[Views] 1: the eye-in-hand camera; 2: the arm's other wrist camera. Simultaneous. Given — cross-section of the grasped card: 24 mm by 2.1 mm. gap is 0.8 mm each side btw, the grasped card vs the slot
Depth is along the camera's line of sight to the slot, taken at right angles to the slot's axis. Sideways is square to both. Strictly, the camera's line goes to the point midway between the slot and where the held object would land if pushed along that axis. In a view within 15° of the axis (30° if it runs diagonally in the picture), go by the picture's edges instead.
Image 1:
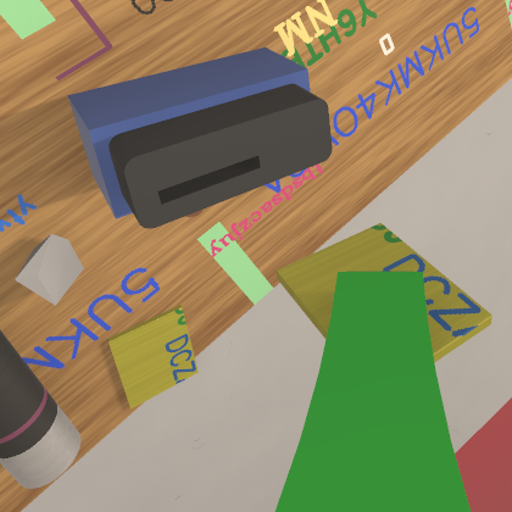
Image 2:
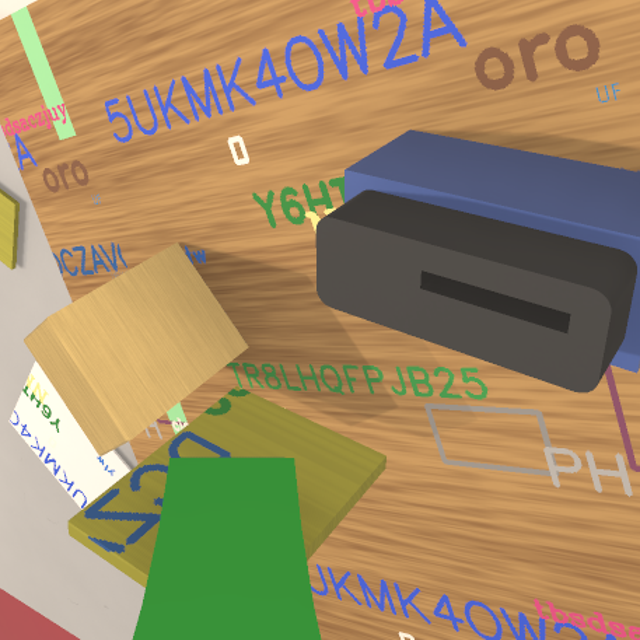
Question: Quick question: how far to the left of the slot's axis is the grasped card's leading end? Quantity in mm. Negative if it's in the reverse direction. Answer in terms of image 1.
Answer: -7.5
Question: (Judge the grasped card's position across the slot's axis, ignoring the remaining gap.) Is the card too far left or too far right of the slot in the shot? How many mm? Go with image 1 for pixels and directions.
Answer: Right, 7.5 mm
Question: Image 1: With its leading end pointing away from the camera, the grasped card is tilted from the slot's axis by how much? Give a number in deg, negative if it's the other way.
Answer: -1.3
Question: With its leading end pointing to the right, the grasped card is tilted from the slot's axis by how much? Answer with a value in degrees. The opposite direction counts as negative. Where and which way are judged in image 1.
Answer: 1.2
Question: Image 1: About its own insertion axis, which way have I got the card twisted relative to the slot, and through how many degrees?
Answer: Clockwise, through 1.7 degrees.
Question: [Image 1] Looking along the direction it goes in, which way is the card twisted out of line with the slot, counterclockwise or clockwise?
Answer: It's twisted 1.7° clockwise out of line.
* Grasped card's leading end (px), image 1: [331, 248]
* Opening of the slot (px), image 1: [212, 178]
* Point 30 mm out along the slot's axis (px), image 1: [265, 236]
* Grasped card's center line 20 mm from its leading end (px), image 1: [392, 309]
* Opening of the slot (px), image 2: [491, 300]
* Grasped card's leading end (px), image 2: [307, 424]
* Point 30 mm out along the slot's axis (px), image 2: [407, 393]
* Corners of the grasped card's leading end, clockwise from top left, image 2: [237, 385], [387, 455], [386, 467], [237, 397]
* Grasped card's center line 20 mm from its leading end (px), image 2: [214, 513]
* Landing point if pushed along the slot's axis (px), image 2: [444, 289]
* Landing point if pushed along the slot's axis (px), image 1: [242, 165]
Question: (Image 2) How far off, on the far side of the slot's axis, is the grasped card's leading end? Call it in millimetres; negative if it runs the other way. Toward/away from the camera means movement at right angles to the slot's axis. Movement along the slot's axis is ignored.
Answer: 4.7
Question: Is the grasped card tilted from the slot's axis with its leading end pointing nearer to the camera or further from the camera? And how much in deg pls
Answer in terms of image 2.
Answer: 1.7 degrees further
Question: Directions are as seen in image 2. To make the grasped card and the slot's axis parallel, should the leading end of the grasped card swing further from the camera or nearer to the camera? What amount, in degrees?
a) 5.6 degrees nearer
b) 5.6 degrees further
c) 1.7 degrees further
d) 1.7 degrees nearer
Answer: d
